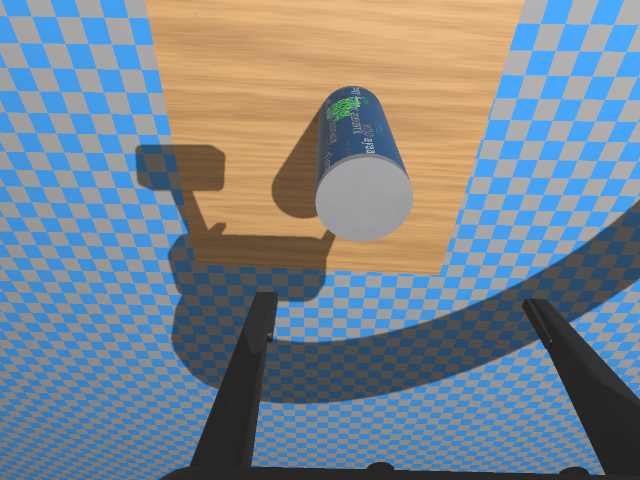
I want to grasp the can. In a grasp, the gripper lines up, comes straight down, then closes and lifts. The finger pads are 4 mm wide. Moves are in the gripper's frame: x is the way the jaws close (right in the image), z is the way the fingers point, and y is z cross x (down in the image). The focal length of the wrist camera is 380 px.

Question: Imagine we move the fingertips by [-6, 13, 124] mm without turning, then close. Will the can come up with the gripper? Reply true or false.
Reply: true
